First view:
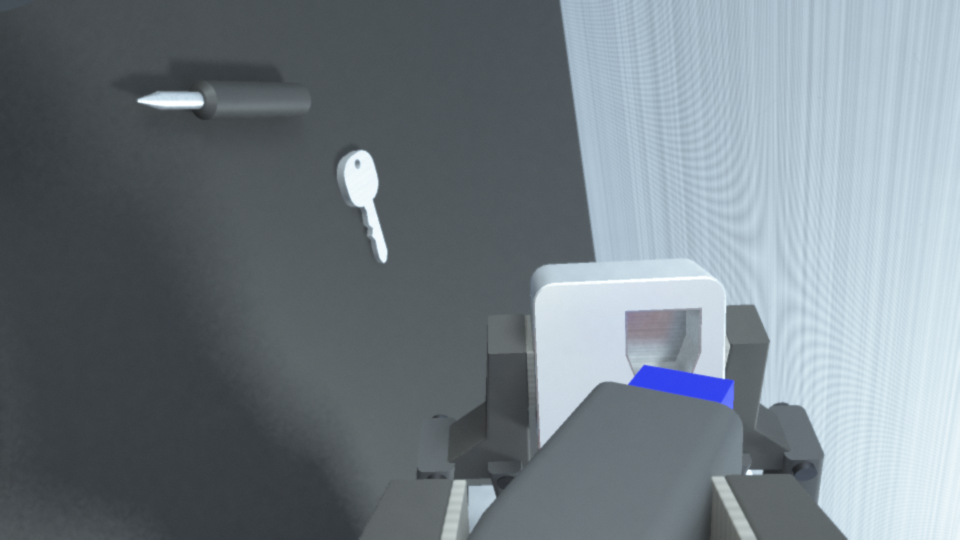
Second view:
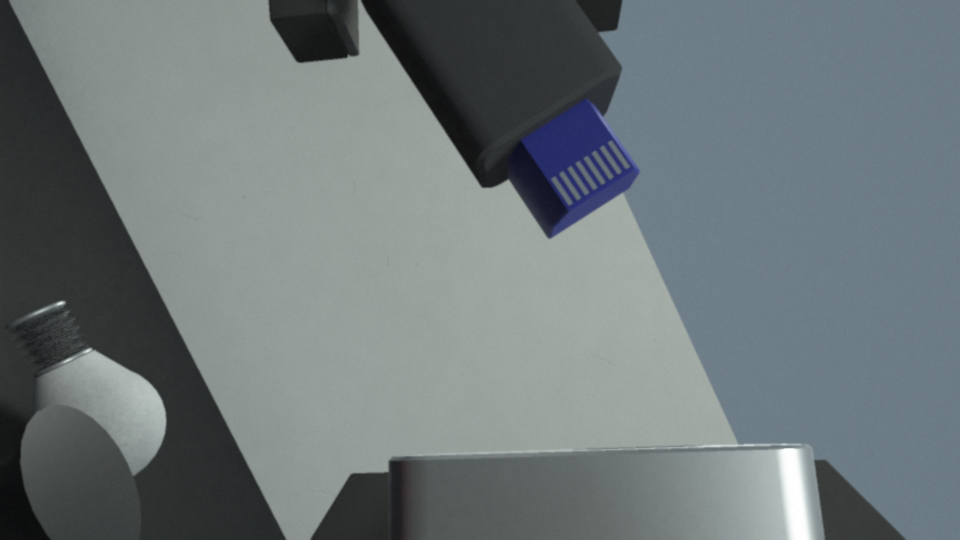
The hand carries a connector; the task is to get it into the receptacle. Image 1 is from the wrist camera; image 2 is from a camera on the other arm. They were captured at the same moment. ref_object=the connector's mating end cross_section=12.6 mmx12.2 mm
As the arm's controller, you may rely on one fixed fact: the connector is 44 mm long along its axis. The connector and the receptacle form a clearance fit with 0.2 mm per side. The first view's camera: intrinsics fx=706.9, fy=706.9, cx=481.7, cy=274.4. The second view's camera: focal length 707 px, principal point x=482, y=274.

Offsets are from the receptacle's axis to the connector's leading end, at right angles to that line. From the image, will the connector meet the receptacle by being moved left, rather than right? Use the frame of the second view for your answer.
No
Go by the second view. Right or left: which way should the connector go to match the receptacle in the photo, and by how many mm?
Right, 2.5 mm
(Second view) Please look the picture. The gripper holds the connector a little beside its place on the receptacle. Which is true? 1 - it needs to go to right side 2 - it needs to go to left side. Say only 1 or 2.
1
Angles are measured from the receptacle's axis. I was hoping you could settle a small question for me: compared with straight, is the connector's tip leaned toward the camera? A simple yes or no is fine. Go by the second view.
No
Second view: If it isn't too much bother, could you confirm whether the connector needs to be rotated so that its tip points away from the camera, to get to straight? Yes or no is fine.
No
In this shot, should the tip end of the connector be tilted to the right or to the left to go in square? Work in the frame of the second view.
It should be tilted to the left.
